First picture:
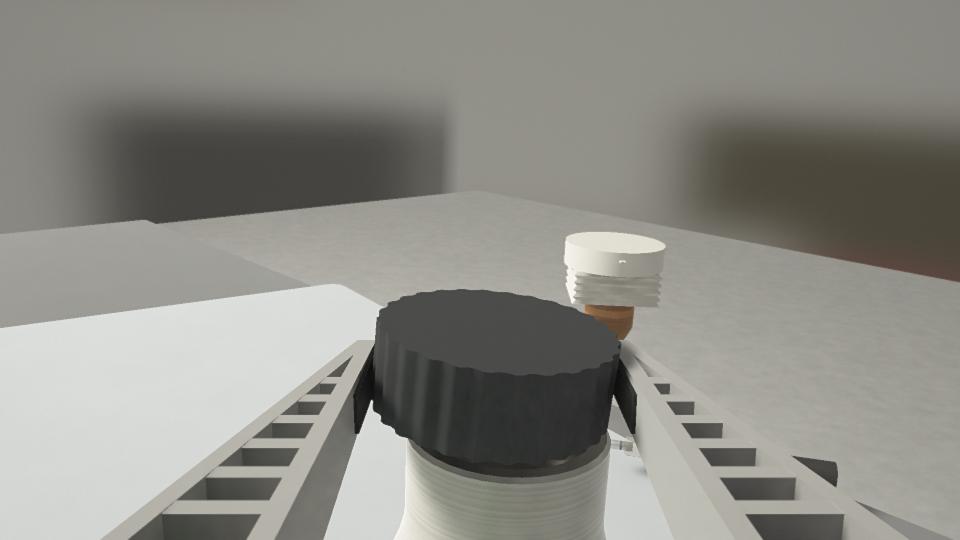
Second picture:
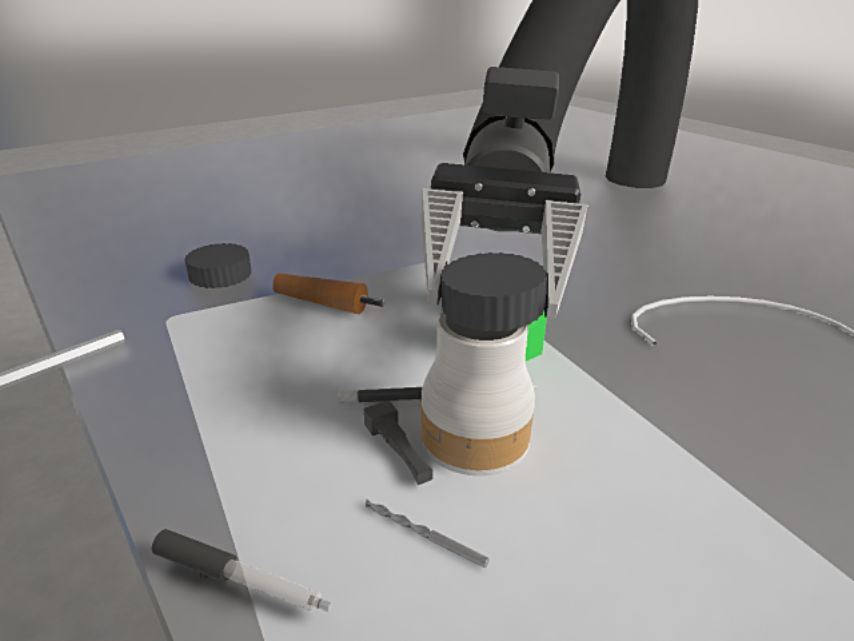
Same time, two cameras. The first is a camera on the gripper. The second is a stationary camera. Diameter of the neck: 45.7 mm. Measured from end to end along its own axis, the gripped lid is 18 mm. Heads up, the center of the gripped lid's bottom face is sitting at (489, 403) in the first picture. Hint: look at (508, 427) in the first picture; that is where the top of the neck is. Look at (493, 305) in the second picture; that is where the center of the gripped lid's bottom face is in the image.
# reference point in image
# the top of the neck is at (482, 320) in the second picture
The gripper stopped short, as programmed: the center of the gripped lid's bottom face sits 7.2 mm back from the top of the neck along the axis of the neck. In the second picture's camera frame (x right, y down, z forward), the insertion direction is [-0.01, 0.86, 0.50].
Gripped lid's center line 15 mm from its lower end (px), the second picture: (493, 278)
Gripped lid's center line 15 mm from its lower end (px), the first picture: (497, 339)

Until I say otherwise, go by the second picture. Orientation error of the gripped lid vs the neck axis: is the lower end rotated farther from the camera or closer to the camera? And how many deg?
Closer, 0.9°

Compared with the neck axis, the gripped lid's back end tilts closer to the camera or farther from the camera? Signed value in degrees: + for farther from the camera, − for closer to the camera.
0.9
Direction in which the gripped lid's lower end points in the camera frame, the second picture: [0.05, 0.87, 0.48]
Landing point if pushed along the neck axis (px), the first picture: (488, 433)
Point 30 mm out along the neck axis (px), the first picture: (515, 299)

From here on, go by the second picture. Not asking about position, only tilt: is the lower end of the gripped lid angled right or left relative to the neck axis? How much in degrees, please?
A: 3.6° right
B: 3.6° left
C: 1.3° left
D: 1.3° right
A

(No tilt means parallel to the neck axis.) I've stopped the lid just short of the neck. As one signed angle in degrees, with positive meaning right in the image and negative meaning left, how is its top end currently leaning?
-3.6°
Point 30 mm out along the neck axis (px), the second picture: (486, 266)
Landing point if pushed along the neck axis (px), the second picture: (492, 318)

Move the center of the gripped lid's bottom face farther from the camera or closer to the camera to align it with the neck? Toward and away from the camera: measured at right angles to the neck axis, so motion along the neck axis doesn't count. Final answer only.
Closer

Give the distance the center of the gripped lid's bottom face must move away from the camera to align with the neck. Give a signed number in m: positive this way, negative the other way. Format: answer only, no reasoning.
-0.003
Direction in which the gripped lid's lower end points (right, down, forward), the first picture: [-0.11, 0.96, 0.26]

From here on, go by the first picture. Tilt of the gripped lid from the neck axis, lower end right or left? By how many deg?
Left, 3.7°

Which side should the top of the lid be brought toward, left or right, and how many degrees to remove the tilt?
Left, 3.7°
